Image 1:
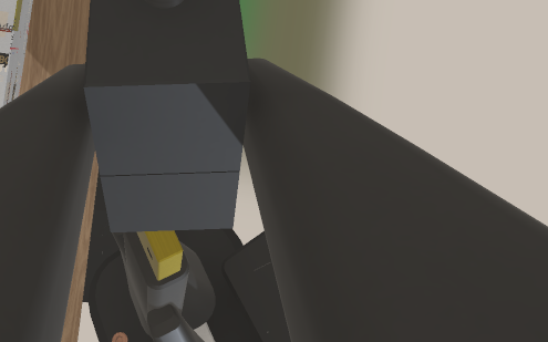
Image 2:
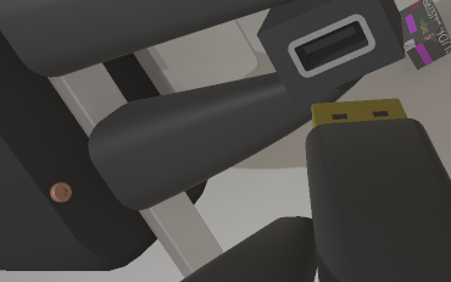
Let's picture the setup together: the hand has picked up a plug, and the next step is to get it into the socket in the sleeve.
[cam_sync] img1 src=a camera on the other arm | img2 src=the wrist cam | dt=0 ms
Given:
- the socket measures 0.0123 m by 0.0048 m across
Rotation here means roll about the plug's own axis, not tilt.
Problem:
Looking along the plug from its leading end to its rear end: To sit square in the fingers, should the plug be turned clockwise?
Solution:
Yes
